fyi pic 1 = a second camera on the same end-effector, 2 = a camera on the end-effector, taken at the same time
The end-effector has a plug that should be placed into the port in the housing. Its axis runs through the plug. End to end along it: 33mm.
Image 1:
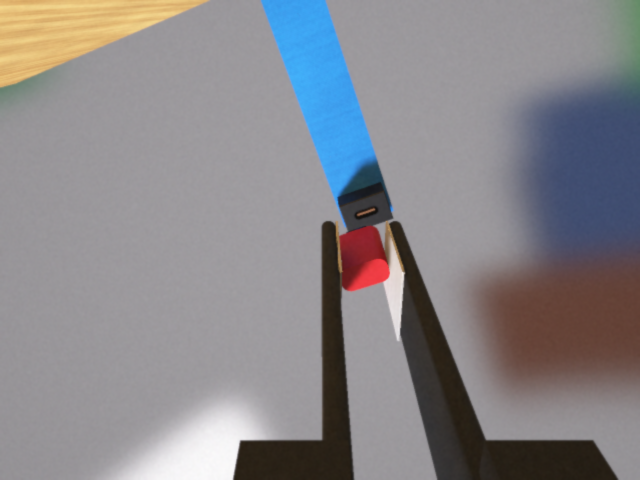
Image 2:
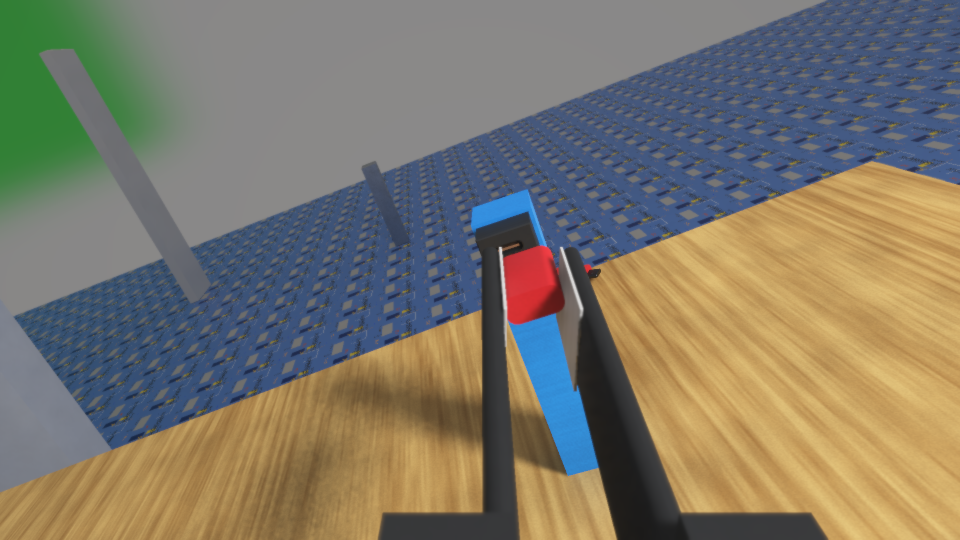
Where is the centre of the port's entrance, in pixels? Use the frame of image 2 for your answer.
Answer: [508, 248]

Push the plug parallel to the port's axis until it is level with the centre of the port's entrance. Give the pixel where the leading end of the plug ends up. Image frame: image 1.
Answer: [354, 220]

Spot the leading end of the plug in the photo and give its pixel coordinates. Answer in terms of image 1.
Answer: [356, 231]

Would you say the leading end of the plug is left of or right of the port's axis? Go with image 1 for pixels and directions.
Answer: left

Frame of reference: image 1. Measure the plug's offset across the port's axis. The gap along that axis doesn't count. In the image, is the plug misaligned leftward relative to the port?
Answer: Yes

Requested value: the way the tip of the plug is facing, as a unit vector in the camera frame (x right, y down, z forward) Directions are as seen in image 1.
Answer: [0.00, -0.40, 0.92]

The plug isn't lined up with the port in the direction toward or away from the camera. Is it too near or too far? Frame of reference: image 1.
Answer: Too far

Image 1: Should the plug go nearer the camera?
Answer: Yes

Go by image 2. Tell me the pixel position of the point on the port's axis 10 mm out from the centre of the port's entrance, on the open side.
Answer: [509, 261]

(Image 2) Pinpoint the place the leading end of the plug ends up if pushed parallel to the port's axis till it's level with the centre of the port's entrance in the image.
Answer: [523, 239]

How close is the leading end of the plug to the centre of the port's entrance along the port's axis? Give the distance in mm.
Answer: 10.7 mm

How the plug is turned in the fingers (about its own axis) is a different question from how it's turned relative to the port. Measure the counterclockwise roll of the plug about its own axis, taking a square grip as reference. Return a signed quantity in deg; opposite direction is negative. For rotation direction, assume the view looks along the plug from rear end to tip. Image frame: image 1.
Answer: +20

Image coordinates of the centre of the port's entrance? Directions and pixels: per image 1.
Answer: [366, 212]

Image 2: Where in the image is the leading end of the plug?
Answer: [524, 253]

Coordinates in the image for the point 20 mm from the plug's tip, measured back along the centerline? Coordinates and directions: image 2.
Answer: [530, 282]

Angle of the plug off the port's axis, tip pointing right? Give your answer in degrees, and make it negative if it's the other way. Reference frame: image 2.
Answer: -1
